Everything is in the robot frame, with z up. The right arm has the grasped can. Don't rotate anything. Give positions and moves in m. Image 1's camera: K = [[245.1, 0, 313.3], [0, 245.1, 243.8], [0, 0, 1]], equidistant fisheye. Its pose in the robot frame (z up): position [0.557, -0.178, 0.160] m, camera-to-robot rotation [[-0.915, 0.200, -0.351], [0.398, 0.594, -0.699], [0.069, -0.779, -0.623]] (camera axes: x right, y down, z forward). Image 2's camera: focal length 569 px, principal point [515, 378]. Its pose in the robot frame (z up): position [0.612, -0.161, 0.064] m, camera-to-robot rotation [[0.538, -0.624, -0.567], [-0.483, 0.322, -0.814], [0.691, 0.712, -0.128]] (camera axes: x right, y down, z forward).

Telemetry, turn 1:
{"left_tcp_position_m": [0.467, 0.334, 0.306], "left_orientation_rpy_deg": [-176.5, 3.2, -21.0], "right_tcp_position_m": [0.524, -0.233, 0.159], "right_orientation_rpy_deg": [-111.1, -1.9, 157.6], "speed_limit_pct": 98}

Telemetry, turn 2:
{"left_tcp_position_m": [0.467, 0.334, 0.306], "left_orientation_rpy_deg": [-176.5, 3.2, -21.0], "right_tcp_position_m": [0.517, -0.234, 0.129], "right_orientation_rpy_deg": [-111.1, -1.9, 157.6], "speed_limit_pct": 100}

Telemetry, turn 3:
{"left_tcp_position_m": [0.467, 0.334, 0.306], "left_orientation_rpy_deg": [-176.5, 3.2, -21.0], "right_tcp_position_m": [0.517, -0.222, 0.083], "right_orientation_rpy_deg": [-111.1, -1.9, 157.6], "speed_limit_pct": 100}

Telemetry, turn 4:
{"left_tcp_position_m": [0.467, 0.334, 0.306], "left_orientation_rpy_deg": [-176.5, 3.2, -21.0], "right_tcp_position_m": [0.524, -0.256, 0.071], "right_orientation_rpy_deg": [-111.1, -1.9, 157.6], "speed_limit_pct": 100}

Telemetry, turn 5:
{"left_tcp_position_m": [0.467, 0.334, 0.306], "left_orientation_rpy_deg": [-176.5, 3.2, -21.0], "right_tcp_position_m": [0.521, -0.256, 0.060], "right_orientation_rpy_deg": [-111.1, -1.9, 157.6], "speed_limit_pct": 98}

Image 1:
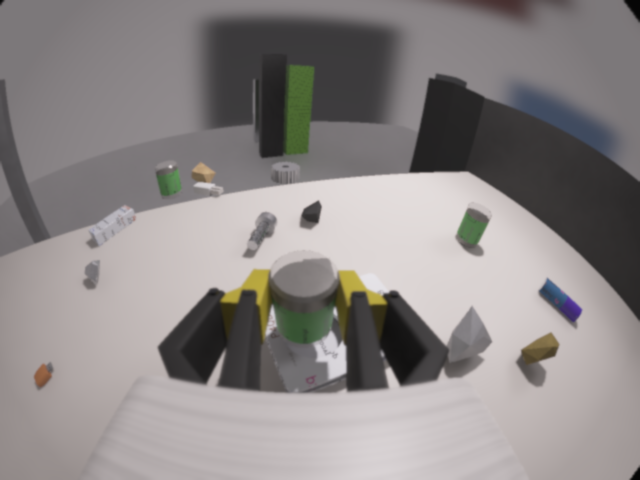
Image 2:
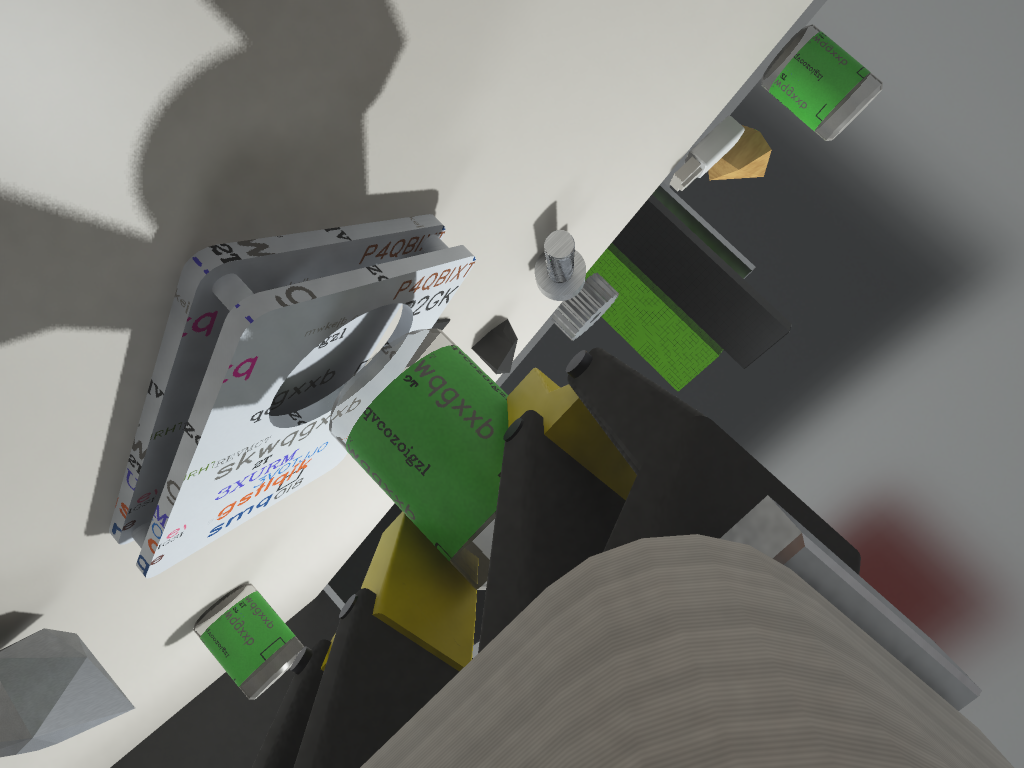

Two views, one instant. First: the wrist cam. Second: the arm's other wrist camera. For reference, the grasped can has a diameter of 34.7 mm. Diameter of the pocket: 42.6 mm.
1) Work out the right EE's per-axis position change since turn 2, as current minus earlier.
[0.004, -0.022, -0.069]
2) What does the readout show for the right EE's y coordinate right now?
-0.256
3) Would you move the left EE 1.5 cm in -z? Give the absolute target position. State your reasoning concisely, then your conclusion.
Now at [0.467, 0.334, 0.306]
Move by [0.000, 0.000, -0.015]
x: 0.467 + 0.000 = 0.467
y: 0.334 + 0.000 = 0.334
z: 0.306 - 0.015 = 0.291
Answer: [0.467, 0.334, 0.291]
